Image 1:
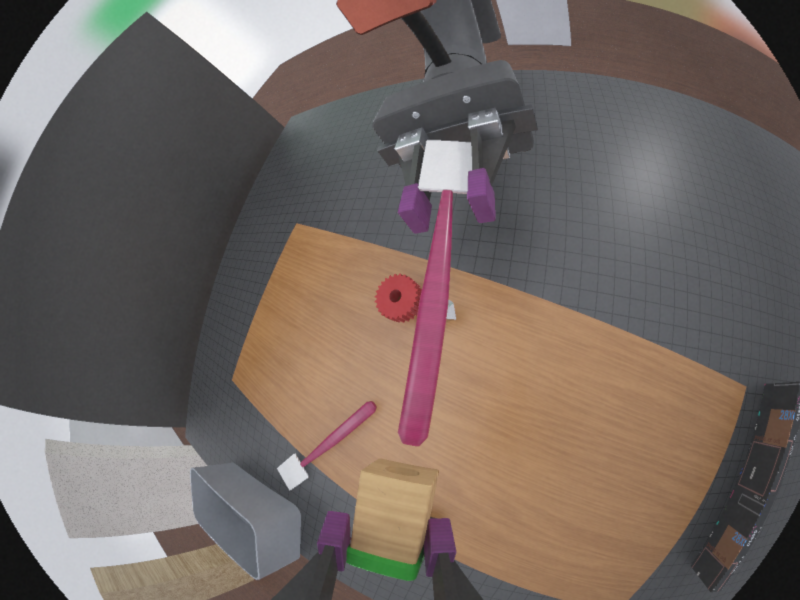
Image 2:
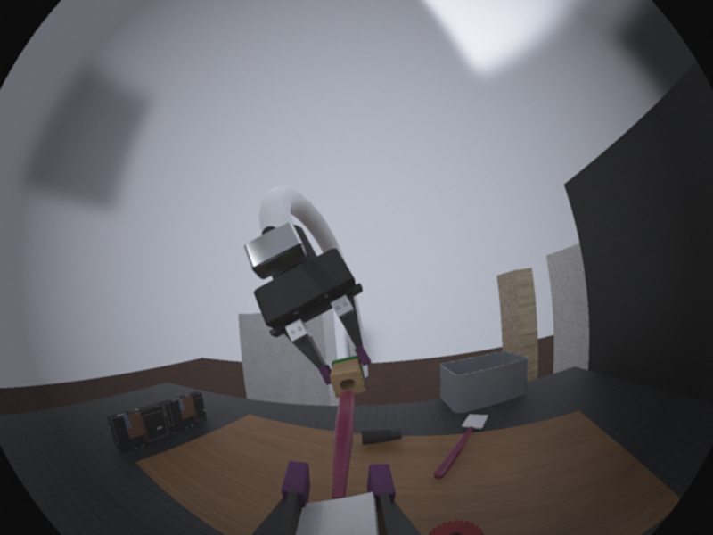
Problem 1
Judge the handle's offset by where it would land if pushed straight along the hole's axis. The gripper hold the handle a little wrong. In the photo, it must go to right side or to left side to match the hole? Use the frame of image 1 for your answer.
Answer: Left side
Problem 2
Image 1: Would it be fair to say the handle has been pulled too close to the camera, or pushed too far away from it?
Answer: pushed
